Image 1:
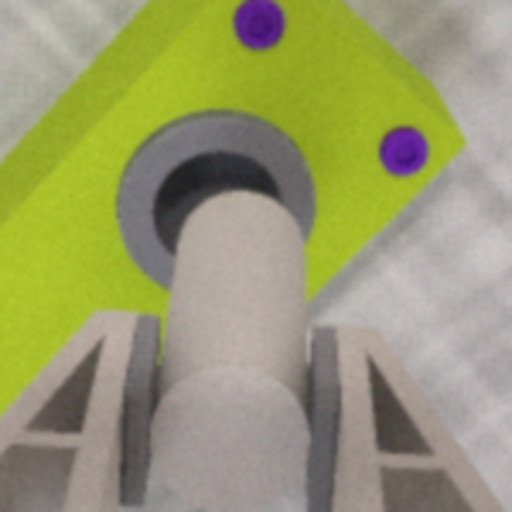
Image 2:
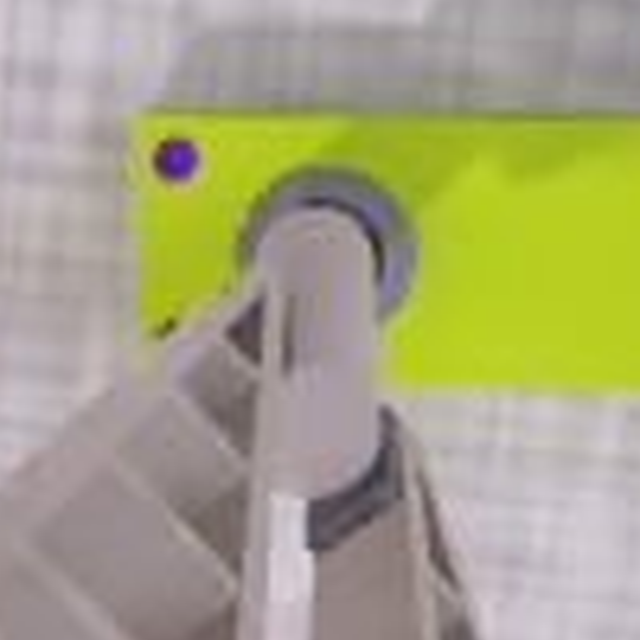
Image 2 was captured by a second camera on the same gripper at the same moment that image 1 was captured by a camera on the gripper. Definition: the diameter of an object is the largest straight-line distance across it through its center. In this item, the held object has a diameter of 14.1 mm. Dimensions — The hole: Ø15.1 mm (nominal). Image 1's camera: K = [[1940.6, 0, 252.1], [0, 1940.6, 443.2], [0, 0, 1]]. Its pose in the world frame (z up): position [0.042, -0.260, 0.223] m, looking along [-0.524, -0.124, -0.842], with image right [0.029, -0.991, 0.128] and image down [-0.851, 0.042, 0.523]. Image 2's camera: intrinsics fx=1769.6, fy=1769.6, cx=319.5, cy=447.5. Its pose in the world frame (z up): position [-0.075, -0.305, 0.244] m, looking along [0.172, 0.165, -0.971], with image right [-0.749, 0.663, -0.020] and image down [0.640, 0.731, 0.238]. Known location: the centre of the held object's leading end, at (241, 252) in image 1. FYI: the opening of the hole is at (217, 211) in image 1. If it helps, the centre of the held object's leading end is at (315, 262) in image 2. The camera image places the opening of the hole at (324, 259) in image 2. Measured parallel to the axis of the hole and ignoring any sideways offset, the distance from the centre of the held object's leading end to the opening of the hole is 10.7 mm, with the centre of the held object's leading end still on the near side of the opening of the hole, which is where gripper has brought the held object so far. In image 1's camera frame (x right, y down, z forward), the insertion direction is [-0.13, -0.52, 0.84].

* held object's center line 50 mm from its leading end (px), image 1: (229, 440)
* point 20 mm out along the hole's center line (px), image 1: (239, 291)
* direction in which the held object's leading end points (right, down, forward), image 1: [0.01, -0.42, 0.91]
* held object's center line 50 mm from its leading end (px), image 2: (306, 431)
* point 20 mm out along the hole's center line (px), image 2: (321, 282)
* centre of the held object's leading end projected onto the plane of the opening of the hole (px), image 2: (317, 251)
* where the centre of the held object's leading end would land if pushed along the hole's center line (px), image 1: (229, 211)
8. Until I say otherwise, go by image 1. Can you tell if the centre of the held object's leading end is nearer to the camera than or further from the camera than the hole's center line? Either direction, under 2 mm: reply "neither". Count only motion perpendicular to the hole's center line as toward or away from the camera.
neither
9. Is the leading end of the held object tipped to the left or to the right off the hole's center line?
right
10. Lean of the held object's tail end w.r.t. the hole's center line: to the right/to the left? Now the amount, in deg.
left, 6°
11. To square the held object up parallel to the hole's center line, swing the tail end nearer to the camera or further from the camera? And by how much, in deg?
further, 9°
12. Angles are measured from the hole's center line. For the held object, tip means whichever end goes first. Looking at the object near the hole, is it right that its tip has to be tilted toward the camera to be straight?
Yes
